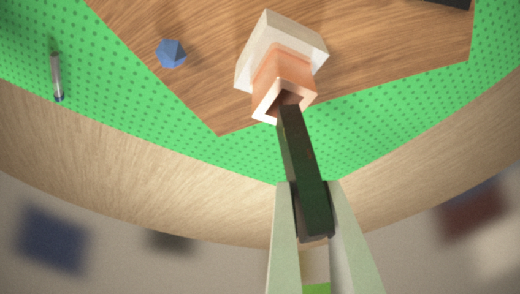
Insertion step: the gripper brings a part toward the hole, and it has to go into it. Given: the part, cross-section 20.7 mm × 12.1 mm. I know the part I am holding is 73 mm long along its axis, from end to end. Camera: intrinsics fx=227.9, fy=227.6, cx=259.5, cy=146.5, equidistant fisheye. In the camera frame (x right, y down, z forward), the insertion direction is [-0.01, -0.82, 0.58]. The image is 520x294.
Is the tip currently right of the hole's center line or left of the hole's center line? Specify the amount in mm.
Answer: Right, 1.0 mm
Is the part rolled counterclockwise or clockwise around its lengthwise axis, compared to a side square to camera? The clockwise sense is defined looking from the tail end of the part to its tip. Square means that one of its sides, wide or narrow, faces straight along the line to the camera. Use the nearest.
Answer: Clockwise
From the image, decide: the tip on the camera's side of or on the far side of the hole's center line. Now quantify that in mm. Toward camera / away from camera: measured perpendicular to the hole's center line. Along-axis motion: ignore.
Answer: Far side, 2.7 mm
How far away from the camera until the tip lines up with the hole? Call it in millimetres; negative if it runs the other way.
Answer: -2.7
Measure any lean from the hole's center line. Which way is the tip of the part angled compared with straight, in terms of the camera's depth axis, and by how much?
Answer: Toward the camera, 4°
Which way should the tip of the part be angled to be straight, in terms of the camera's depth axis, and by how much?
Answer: Away from the camera, 4°
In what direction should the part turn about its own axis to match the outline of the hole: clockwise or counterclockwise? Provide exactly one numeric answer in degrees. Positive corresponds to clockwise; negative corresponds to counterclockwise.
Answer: 25
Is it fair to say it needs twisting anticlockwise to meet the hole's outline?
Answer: No
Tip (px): [286, 115]
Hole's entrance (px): [283, 105]
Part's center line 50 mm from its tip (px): [306, 193]
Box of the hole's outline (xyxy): [263, 88, 304, 121]
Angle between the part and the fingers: 9 degrees
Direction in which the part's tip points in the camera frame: [-0.14, -0.83, 0.53]
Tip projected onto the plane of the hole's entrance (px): [285, 108]
